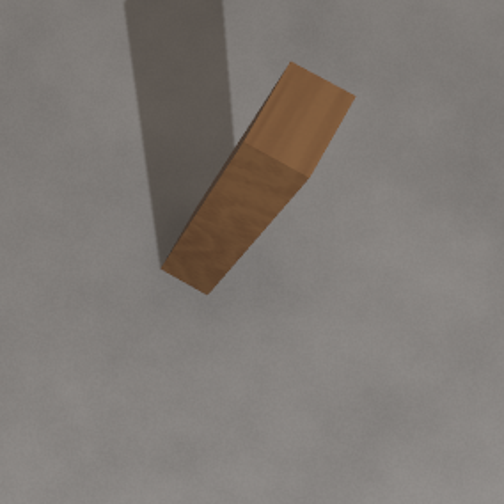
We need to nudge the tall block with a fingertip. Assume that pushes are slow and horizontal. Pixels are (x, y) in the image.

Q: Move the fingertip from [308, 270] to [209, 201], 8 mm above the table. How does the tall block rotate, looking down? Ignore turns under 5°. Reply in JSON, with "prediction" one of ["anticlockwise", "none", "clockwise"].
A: {"prediction": "anticlockwise"}
